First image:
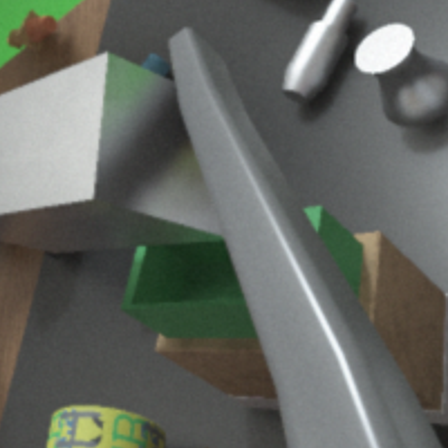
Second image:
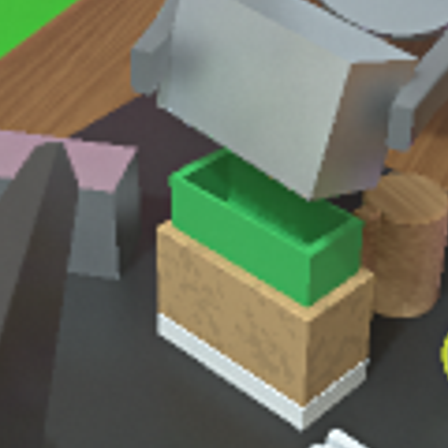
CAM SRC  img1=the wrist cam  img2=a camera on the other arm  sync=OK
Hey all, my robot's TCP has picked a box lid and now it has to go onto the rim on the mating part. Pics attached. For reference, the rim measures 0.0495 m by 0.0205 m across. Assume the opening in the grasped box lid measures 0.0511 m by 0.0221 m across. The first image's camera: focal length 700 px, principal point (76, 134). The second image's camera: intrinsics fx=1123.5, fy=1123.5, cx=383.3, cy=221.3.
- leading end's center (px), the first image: (137, 190)
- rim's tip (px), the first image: (212, 262)
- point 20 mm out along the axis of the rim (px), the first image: (153, 217)
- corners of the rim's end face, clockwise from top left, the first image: (141, 232), (321, 205), (308, 302), (120, 309)
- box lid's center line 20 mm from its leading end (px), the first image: (63, 167)
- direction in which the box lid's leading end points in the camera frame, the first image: [0.77, 0.27, 0.57]
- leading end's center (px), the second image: (264, 145)
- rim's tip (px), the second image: (265, 197)
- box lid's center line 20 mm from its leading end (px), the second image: (285, 69)
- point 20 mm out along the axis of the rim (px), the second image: (267, 132)
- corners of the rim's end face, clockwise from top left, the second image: (170, 175), (225, 146), (363, 221), (310, 256)
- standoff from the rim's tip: 21.5 mm
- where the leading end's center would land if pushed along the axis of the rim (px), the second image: (262, 216)
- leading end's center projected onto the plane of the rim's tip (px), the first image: (199, 237)
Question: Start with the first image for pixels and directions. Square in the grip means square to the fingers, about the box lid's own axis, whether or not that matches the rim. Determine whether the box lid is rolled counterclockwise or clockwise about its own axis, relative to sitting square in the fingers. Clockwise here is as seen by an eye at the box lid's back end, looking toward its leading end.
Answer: clockwise
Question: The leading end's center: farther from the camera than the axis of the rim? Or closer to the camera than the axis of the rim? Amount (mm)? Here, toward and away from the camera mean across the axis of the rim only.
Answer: 8.0 mm farther
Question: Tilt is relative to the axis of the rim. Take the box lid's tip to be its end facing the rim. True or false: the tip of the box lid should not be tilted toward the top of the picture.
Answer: True
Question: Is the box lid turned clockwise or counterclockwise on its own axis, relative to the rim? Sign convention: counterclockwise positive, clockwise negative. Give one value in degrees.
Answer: -3
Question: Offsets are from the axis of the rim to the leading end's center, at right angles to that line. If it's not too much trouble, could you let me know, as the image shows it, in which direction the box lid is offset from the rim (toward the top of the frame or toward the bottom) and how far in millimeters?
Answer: Toward the top of the frame, 2.6 mm
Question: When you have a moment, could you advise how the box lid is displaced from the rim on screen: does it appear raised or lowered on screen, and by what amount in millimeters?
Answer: Raised, 2.6 mm
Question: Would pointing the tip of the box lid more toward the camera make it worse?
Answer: No
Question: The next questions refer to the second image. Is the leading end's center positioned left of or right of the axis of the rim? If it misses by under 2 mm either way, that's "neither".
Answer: neither
